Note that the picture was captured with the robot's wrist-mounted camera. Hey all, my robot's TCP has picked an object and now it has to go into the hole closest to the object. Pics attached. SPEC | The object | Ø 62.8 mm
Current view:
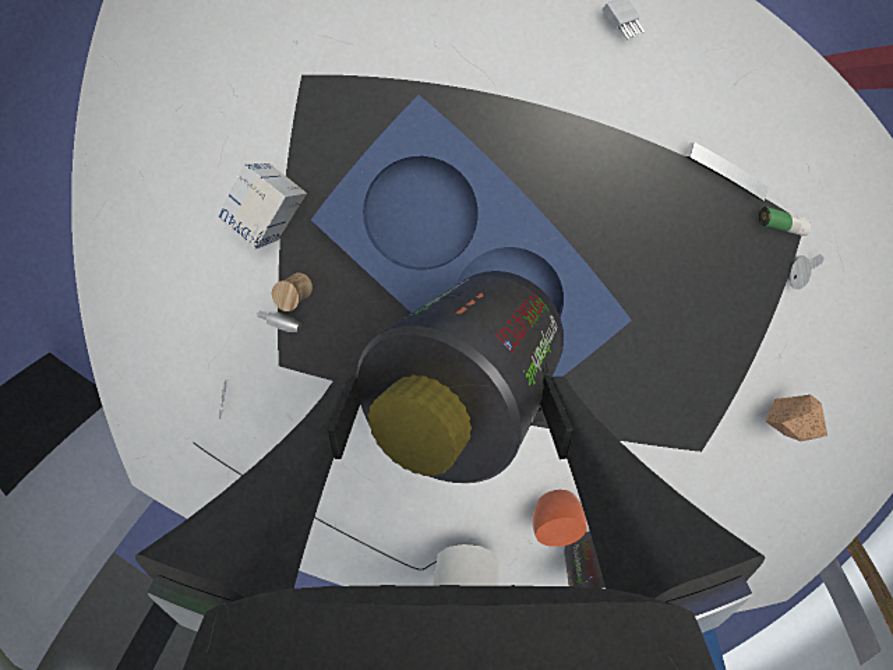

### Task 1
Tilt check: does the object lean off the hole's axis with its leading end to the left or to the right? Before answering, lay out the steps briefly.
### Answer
Leading end at (501, 332)
50 mm back along its center line: (458, 381)
If it were straight, that would be at (505, 387)
The difference has a component of 46.4 px to the left
At about 2.66 px/mm, that's 46.4 / 2.66 = 17.4 mm
Its tail end leans asin(17.4 / 50) = 20° that way, so its leading end points to the right
Final answer: right

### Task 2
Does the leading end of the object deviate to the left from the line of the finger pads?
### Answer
no

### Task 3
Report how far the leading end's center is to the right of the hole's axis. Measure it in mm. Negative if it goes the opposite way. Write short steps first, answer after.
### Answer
Leading end at (501, 332), hole at (509, 302)
Gap along the axis ≈ 44.3 mm
Pushed straight in, it lands at (499, 302)
Its miss has a component of 10.1 px to the left
Scale that way ≈ 1.66 px/mm
Offset = 10.1 / 1.66 = 6.1 mm
Final answer: -6.1
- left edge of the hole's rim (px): (454, 309)
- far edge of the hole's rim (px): (514, 351)
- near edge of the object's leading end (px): (494, 274)
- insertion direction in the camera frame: [0.10, -0.41, 0.91]
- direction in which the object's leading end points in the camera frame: [0.45, -0.38, 0.81]
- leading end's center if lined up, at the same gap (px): (513, 332)
